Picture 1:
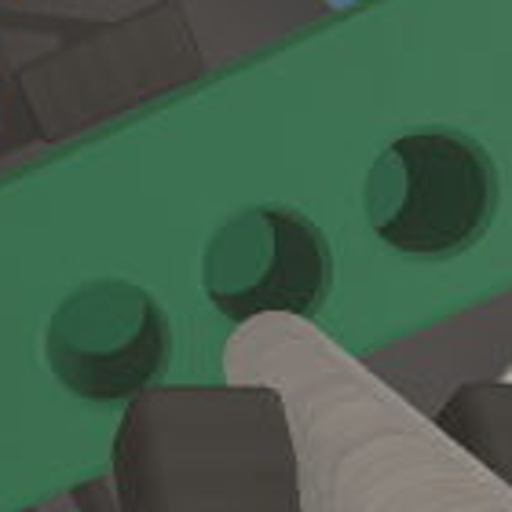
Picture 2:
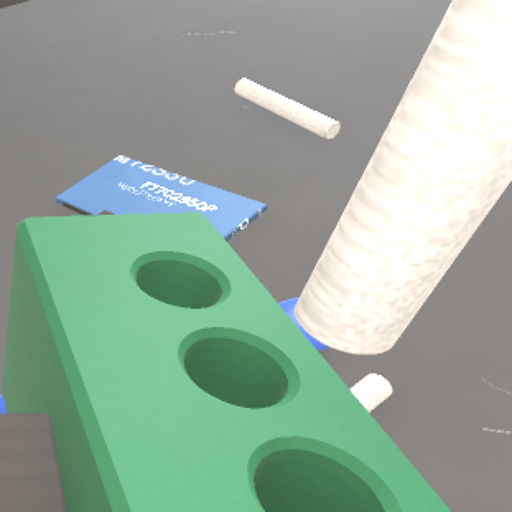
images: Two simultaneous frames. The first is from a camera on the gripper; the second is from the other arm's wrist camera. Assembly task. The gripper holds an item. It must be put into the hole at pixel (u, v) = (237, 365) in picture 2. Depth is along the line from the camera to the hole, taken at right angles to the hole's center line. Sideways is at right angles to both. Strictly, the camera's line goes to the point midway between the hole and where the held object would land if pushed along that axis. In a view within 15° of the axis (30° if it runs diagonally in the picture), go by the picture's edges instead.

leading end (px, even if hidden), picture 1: [275, 360]
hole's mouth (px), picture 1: [263, 270]
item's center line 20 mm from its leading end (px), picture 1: [310, 404]
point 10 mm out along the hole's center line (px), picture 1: [281, 282]
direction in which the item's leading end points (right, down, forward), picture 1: [0.12, -0.08, 0.99]
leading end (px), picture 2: [342, 325]
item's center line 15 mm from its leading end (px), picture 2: [429, 181]
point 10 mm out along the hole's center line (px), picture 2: [273, 290]
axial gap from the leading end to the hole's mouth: 7.7 mm
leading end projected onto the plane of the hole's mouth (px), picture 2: [308, 381]
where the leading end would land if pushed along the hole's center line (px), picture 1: [261, 346]
